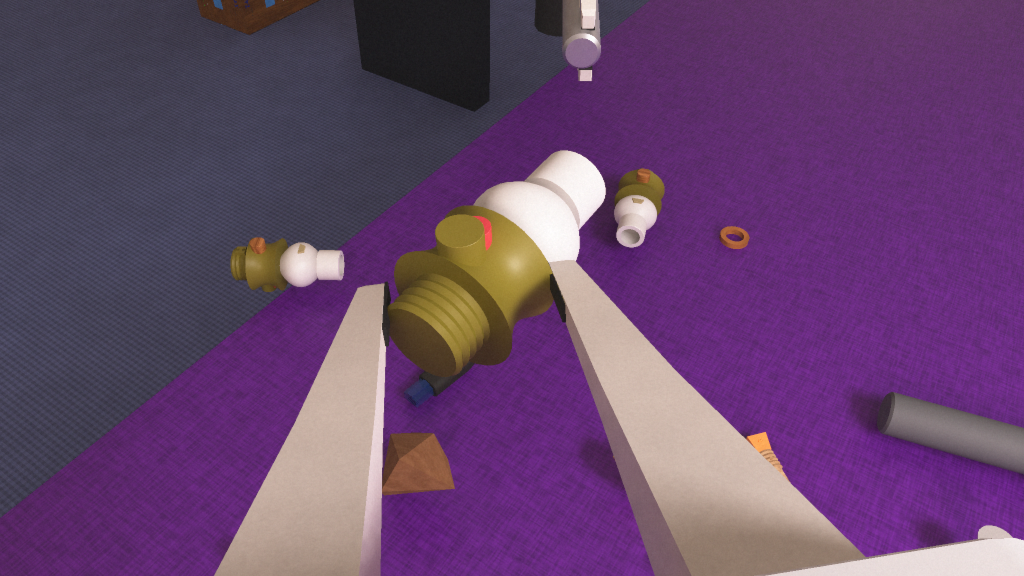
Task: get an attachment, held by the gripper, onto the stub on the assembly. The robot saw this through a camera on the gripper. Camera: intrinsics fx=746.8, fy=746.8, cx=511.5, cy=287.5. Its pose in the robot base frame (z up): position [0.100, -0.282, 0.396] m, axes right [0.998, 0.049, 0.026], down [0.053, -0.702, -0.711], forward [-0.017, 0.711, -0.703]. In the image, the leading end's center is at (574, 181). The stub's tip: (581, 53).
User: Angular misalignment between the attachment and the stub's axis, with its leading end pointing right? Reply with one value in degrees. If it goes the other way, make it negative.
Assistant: 31
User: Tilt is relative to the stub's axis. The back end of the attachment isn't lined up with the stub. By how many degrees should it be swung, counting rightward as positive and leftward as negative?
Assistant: +31°
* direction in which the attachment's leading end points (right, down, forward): [0.56, -0.62, 0.56]
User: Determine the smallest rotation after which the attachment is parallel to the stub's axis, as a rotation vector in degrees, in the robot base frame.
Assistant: [-1, -1, 31]
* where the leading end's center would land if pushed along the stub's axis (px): (573, 55)
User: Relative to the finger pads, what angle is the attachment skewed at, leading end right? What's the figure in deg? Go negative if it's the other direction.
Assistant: 42
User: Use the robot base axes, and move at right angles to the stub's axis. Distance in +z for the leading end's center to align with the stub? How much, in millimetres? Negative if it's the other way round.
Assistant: 1.1
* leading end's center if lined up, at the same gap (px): (584, 178)
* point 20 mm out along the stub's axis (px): (582, 82)
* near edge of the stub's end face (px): (581, 38)
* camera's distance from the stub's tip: 29.4 cm
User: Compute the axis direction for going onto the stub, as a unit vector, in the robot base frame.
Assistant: [0.00, 1.00, 0.04]
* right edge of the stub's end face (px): (597, 52)
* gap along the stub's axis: 74.5 mm
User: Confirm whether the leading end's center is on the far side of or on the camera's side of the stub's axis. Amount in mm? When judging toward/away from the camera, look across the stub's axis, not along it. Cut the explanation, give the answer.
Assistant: 0.8 mm to the far side
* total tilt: 31°
